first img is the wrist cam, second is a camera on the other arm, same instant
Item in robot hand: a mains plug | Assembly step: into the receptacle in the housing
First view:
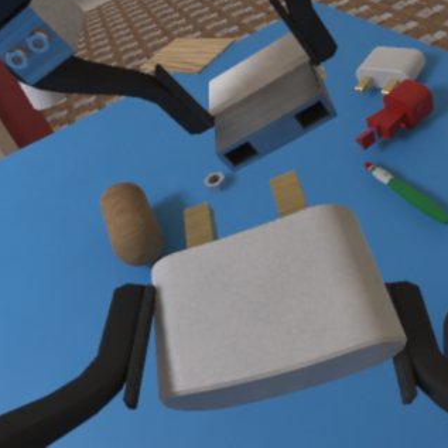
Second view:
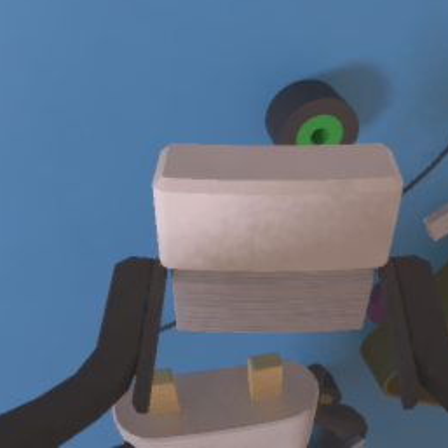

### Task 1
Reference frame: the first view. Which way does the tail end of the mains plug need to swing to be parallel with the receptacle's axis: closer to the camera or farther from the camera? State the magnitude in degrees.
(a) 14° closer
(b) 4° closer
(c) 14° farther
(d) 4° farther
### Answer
b
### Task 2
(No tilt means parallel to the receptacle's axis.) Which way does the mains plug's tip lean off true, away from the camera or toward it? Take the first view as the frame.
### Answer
Toward
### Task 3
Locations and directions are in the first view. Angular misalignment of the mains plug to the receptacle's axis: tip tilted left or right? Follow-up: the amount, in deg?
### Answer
4° left
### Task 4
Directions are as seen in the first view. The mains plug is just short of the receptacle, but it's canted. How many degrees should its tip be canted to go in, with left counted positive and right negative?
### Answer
-4°
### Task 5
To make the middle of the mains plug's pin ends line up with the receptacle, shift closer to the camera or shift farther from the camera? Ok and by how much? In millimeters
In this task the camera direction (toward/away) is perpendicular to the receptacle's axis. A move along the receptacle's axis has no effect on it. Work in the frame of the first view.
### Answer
3 mm closer
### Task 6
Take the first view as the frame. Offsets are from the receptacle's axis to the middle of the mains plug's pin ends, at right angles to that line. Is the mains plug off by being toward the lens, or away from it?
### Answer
Away from the lens, 3 mm.
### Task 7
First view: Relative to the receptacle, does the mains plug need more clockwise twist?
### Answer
No.
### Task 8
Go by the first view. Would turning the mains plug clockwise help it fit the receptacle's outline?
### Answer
No.
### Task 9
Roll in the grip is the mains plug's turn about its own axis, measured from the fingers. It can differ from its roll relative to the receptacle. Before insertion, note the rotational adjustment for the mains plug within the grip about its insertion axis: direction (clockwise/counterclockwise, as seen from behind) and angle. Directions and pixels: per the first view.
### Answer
Clockwise, 21°
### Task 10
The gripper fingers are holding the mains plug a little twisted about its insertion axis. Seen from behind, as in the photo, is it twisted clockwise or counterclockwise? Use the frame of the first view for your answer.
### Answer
Counterclockwise
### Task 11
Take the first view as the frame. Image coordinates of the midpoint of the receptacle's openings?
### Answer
(276, 135)
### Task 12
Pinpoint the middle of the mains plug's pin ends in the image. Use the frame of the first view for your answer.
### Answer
(240, 194)
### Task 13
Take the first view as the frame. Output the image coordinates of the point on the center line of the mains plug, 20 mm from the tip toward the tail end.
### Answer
(255, 264)
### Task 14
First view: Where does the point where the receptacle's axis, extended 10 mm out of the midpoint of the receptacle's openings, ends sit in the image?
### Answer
(281, 160)
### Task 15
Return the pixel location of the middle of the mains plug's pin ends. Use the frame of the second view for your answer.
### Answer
(210, 369)
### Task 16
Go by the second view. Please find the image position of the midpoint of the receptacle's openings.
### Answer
(269, 314)
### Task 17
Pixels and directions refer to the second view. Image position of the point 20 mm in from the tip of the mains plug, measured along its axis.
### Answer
(216, 405)
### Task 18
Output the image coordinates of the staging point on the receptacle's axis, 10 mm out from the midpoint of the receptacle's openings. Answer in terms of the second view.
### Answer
(267, 343)
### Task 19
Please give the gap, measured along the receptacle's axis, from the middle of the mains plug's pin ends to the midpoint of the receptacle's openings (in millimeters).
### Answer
17
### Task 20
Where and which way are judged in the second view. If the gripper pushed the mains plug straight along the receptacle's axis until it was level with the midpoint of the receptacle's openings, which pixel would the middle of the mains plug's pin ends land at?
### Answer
(208, 322)
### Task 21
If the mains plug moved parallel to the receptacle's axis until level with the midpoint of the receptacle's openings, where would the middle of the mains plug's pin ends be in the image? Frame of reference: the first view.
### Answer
(236, 149)
